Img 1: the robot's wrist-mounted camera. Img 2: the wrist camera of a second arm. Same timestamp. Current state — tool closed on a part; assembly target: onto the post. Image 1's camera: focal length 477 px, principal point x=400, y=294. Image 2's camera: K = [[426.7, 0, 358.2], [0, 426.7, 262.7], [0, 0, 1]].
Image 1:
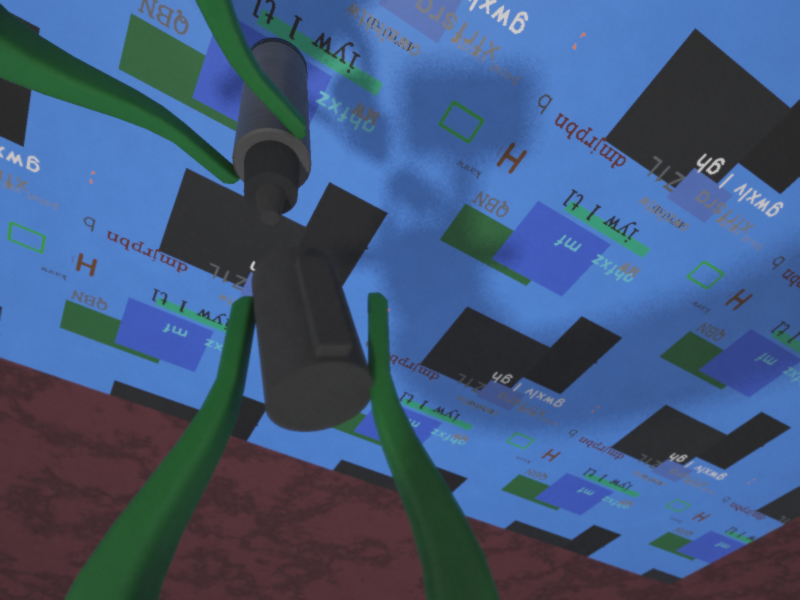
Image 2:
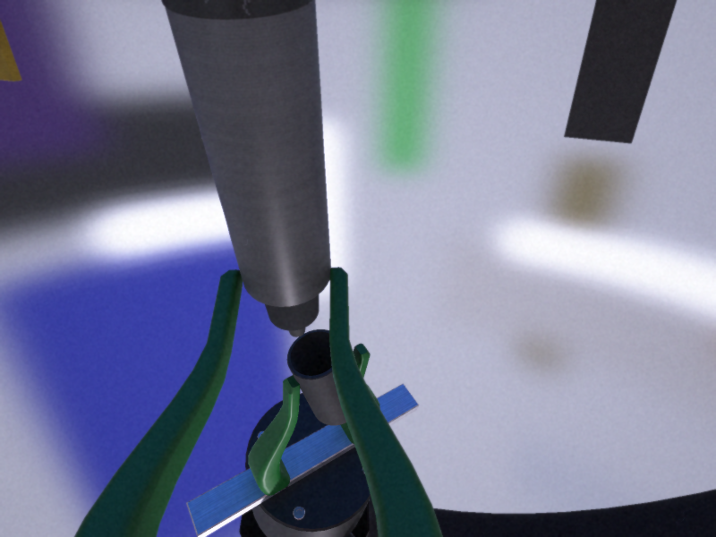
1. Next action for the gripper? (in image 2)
Swing the part's rear end 10 degrees to the left and 2 degrees away from the viewer, pivoting on its leading end. Shift the part 4.1 mm to the left and 4.3 mm toward the viewer. Then push it straight on.
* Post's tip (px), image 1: x=270, y=217
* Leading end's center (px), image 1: x=295, y=280
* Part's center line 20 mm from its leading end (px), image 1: x=310, y=347
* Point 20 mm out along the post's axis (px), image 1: x=267, y=278
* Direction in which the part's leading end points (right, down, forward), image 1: [-0.29, -0.64, 0.71]
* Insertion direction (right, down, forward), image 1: [-0.15, -0.74, 0.66]
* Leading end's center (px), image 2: x=315, y=352
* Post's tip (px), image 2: x=297, y=330
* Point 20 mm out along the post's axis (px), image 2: x=303, y=369
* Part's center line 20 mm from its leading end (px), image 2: x=329, y=384
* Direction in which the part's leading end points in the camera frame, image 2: [-0.17, -0.69, -0.70]
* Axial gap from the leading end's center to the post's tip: 18.7 mm
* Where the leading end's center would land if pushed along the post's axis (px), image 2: x=310, y=315
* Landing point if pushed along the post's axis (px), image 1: x=294, y=224

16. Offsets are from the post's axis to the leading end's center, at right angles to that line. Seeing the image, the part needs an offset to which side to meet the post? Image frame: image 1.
The left

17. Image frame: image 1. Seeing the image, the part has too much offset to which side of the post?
The right
